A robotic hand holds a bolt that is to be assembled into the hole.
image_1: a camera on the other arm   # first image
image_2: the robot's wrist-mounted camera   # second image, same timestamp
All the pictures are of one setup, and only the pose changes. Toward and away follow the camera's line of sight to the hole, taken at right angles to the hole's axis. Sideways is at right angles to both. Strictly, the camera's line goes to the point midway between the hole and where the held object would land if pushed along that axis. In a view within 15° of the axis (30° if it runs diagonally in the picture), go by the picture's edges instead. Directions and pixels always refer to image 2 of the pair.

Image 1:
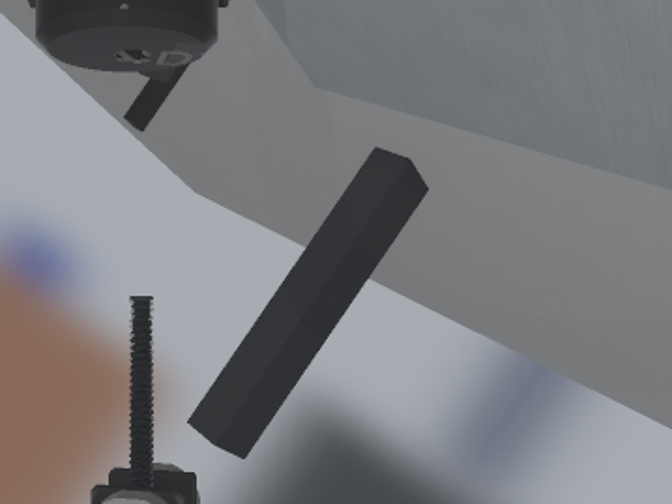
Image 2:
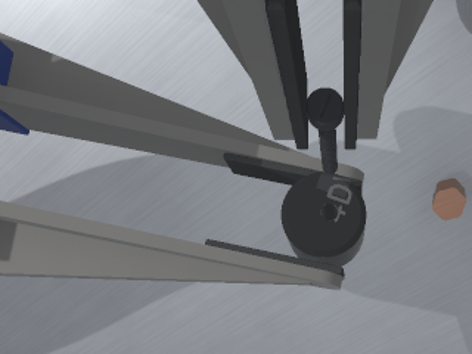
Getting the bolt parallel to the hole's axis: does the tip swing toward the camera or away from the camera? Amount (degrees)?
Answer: 0 deg
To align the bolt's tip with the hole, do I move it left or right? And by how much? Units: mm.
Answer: left, 1.0 mm
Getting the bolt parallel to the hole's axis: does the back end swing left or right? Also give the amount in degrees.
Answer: 0 deg
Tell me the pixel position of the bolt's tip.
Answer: x=330, y=167

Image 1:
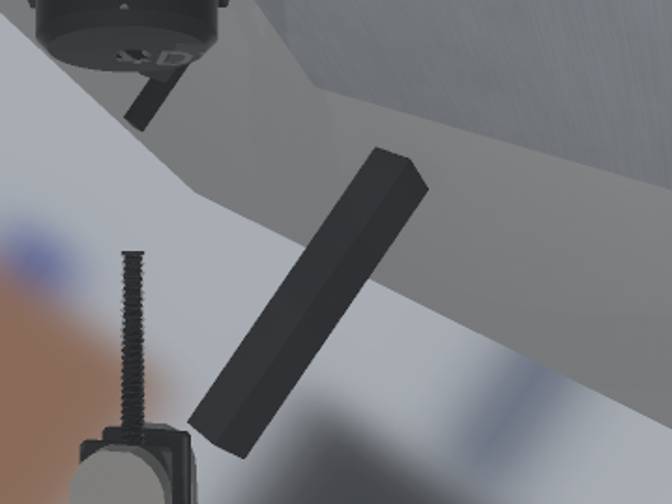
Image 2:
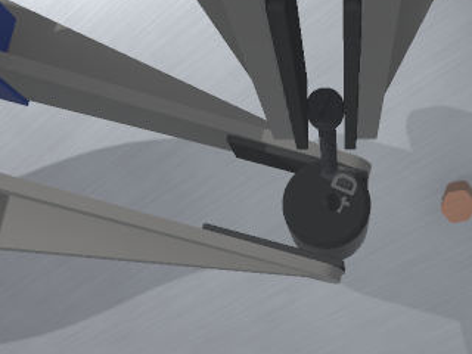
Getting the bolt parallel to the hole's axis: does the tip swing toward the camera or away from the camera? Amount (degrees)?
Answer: 0 deg
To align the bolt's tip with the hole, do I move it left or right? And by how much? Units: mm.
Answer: 0.0 mm
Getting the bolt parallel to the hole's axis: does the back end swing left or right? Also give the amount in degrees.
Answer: 0 deg
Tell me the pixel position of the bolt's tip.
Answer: x=330, y=167

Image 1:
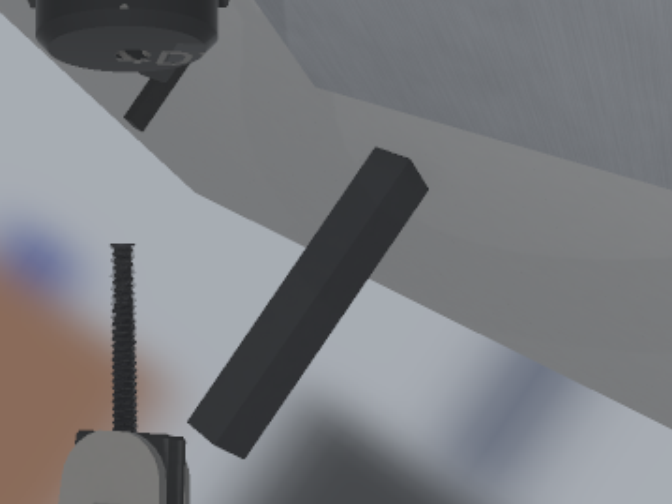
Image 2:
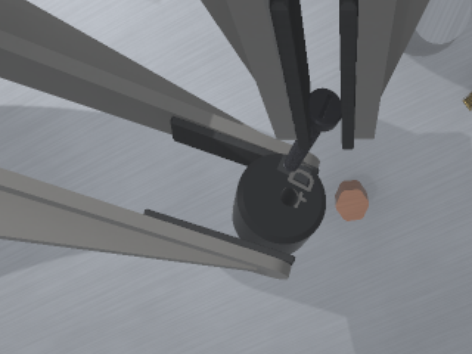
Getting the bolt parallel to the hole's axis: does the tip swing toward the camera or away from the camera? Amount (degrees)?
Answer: away, 1 deg
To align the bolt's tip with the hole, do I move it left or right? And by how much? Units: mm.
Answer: right, 2.8 mm
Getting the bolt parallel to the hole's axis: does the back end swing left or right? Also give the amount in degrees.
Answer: left, 2 deg
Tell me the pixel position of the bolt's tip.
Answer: x=290, y=164

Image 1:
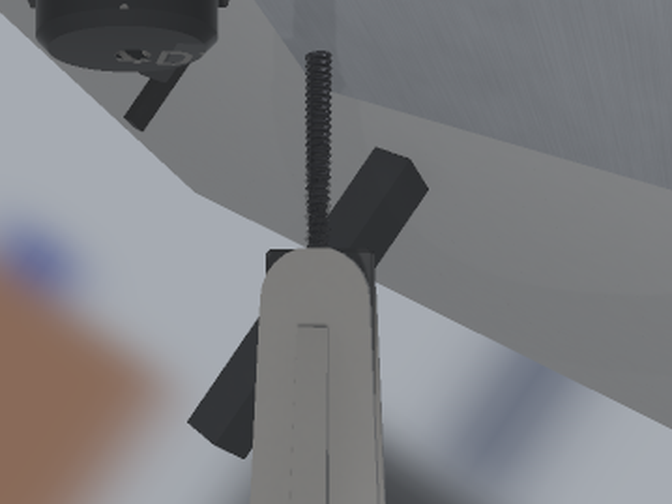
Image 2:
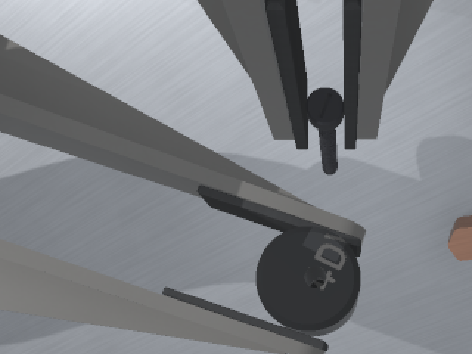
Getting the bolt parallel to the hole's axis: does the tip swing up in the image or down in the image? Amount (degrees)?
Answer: 0 deg
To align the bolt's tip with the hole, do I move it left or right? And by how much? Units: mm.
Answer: left, 2.9 mm
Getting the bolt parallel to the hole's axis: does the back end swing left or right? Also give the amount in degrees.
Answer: 0 deg
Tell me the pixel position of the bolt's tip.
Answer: x=330, y=167

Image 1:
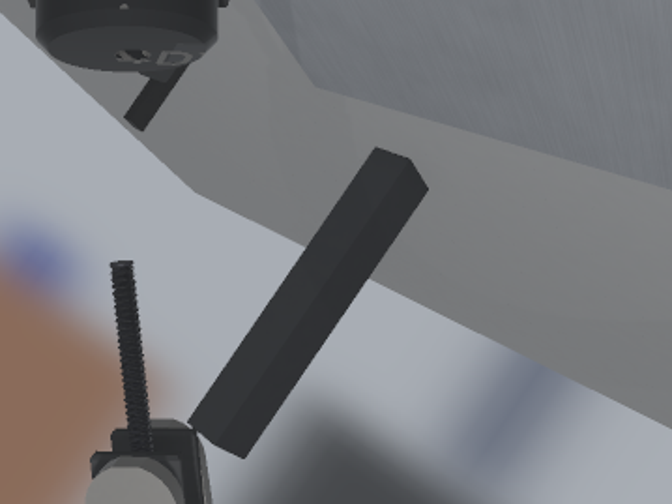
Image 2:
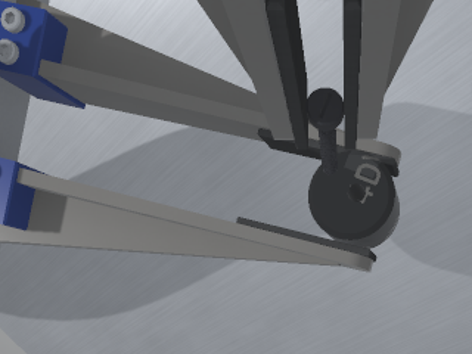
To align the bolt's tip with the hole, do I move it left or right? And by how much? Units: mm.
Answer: right, 2.0 mm
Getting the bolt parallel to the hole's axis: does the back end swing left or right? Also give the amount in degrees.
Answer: left, 10 deg
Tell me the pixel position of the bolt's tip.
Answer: x=330, y=167
